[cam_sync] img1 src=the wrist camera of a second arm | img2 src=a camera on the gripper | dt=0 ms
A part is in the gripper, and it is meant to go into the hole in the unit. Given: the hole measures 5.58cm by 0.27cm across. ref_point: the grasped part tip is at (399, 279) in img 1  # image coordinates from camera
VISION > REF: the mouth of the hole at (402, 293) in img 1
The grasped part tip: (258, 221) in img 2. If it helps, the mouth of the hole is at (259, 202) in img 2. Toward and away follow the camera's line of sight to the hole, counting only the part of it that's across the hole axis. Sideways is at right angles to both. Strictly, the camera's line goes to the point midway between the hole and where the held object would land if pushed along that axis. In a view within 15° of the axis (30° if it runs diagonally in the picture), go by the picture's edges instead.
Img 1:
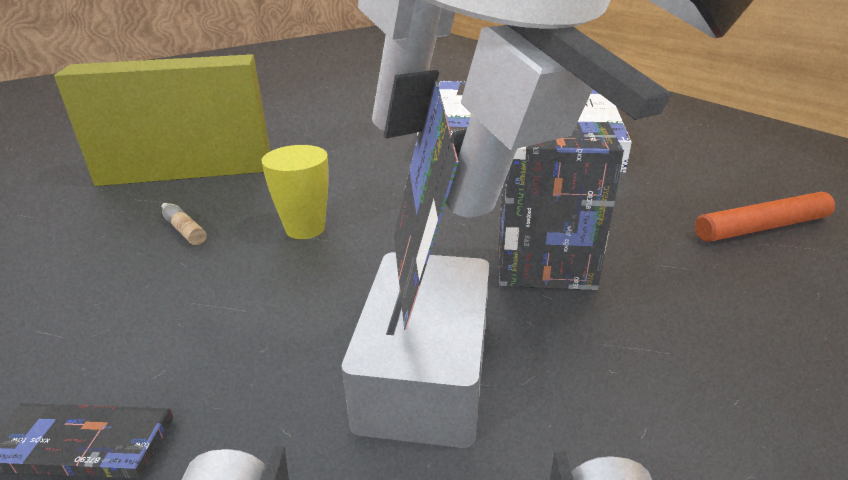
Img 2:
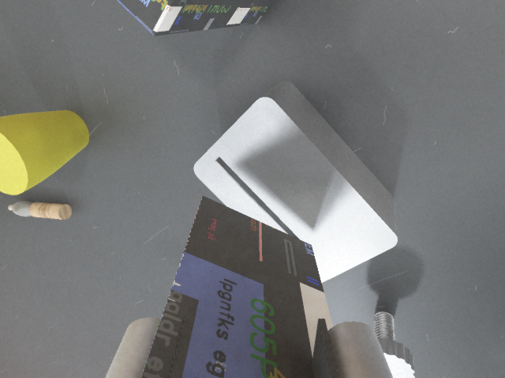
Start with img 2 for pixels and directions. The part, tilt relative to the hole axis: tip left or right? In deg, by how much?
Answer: 14° left
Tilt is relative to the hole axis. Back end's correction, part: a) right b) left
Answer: b
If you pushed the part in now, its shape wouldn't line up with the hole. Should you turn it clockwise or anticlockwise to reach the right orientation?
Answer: Turn it clockwise.
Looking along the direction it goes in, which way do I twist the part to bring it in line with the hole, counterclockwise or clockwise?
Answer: Twist it 17° clockwise.
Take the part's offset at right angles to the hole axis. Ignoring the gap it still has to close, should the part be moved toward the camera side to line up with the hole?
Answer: Yes
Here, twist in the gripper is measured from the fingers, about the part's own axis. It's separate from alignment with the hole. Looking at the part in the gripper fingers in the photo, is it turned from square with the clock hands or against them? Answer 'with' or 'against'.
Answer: with
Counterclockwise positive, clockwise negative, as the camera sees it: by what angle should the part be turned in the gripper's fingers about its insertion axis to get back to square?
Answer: 26°
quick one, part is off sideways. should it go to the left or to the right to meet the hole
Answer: to the left
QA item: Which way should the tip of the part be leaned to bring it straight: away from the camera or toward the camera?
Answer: The tip should be leaned 10° toward the camera.
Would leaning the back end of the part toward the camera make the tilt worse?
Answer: Yes
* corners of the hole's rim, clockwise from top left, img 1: (410, 259), (415, 260), (393, 334), (387, 334)
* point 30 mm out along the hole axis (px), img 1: (400, 238)
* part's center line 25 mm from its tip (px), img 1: (410, 240)
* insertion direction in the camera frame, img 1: [0.01, 0.85, 0.53]
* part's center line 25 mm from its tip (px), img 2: (259, 256)
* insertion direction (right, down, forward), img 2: [0.30, -0.47, 0.83]
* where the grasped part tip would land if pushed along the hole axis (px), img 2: (265, 209)
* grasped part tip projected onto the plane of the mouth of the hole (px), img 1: (400, 299)
